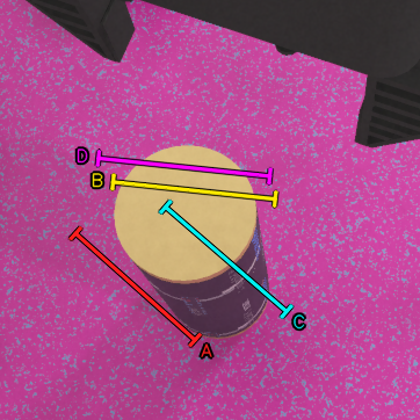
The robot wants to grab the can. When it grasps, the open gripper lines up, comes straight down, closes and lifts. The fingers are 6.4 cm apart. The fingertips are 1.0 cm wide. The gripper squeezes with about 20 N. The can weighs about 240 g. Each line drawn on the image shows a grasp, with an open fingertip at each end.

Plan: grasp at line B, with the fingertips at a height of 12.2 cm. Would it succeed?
Yes.
